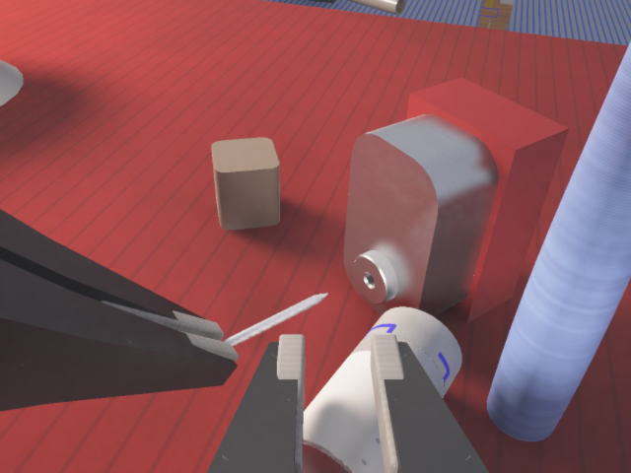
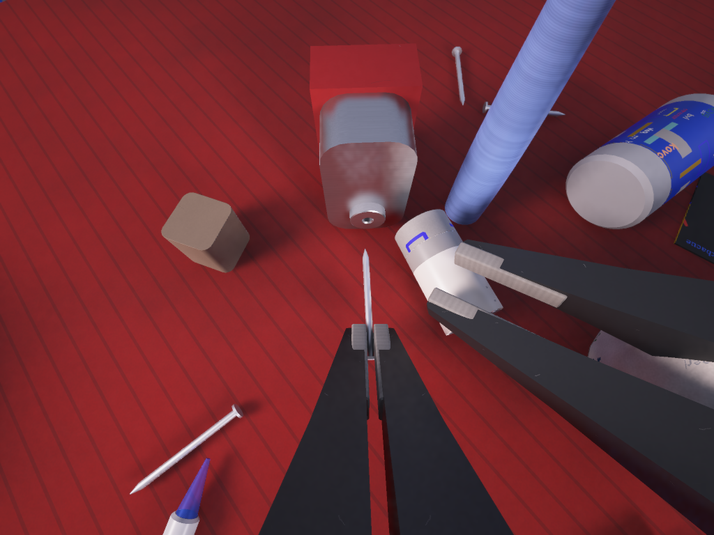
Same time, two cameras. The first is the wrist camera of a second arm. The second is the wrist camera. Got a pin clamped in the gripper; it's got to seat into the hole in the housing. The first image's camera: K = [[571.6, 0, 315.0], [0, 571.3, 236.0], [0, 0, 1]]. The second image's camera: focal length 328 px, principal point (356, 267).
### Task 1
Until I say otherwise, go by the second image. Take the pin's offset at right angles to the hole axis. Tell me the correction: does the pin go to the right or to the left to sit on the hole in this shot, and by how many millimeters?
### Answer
To the right, 2 millimeters
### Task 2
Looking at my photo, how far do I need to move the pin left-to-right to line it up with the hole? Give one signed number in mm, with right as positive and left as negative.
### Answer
+2 mm
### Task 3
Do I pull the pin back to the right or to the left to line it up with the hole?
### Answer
right
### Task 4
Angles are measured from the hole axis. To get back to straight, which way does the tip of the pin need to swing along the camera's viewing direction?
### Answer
Away from the camera
